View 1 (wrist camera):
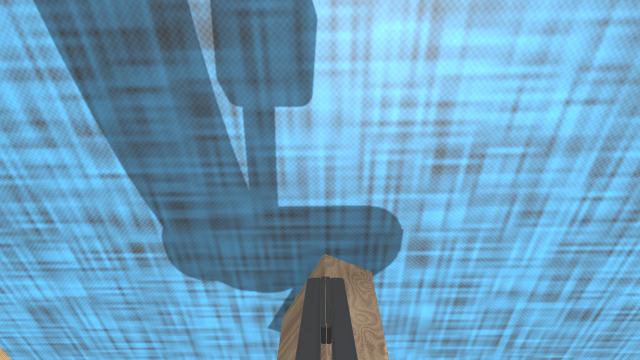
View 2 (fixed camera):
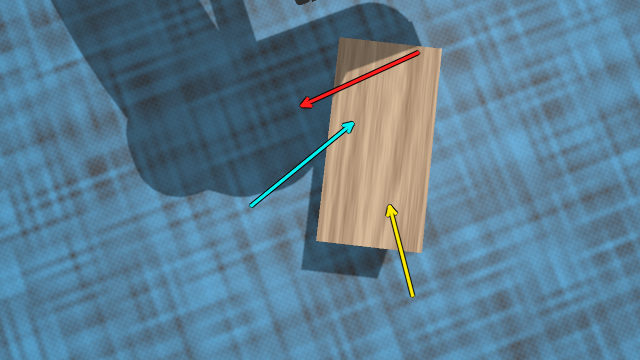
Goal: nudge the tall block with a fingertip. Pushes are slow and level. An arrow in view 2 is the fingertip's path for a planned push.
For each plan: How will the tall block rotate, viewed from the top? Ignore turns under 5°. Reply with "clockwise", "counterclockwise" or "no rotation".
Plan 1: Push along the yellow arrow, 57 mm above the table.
no rotation
